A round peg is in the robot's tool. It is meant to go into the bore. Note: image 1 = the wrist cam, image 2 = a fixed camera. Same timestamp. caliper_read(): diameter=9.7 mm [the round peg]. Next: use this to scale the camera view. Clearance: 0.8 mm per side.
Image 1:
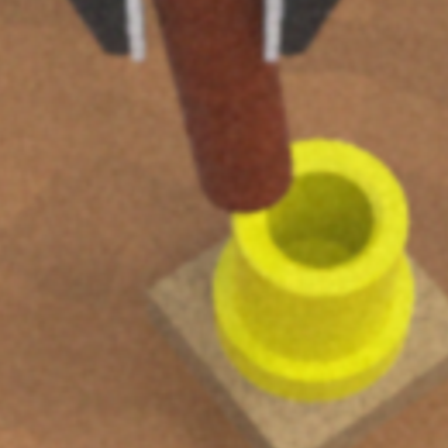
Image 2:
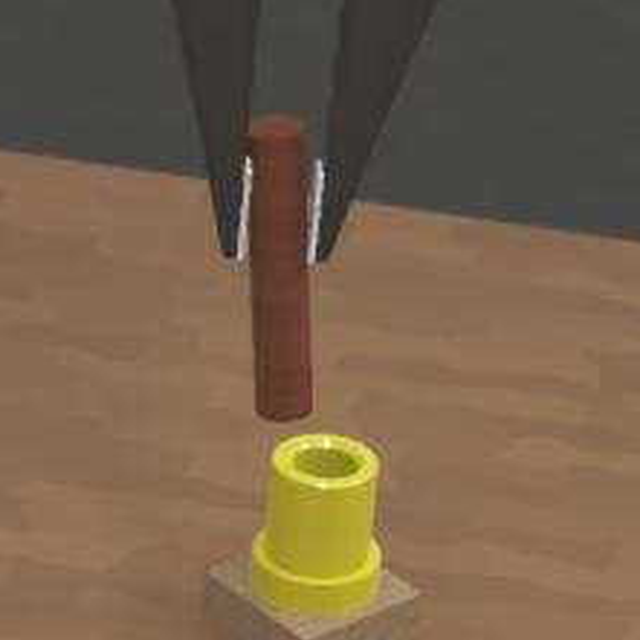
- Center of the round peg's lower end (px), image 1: [246, 171]
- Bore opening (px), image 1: [320, 214]
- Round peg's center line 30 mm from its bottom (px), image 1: [212, 13]
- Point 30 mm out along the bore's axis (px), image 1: [333, 64]
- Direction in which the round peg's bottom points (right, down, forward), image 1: [0.11, 0.40, 0.91]
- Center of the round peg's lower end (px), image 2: [284, 408]
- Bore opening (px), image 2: [325, 459]
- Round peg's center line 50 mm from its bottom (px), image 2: [274, 134]
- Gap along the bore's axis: 9.3 mm
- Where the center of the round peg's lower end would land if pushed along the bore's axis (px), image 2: [279, 457]
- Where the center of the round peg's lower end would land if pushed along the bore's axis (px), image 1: [245, 213]
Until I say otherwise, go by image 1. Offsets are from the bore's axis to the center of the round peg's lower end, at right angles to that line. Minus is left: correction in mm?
7.7 mm
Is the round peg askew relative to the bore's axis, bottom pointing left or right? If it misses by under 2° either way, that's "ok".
Right
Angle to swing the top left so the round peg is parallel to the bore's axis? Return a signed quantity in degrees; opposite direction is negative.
-6
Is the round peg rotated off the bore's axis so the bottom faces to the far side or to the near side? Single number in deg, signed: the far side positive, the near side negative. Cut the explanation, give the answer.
+1
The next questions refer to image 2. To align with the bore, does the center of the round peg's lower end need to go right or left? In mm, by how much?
Right, 7.7 mm
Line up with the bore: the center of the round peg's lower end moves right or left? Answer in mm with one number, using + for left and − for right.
-7.7
